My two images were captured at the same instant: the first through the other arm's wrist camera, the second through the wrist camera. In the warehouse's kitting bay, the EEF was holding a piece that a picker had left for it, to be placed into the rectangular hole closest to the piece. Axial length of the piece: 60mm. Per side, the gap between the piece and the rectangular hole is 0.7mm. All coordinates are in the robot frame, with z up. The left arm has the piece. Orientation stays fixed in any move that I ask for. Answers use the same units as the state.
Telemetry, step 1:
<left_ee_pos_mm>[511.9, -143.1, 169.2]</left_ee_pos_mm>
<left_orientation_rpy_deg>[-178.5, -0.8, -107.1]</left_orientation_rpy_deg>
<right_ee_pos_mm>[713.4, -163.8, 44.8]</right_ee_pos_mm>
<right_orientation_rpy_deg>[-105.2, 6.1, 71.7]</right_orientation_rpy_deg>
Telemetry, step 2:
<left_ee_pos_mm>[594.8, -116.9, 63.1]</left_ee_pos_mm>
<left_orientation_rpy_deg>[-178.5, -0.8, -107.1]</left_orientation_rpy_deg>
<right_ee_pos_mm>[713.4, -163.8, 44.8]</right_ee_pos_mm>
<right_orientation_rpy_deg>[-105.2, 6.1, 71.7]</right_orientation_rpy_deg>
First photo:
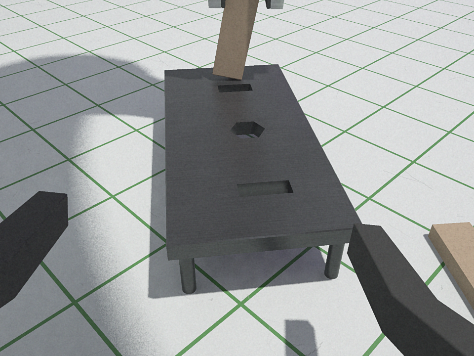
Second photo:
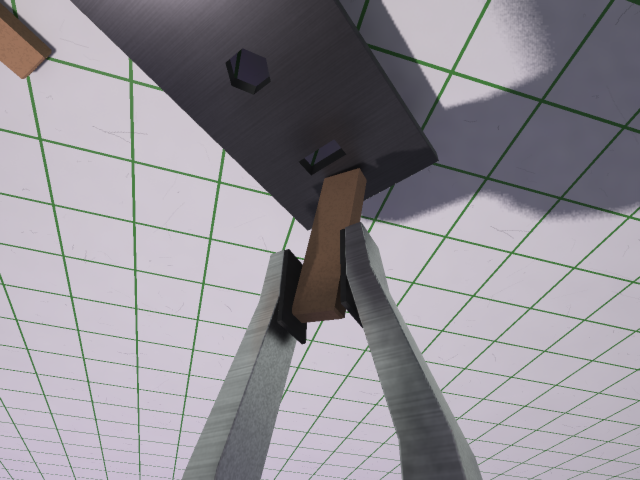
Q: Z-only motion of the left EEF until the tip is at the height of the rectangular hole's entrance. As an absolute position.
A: [594.8, -116.9, 61.6]
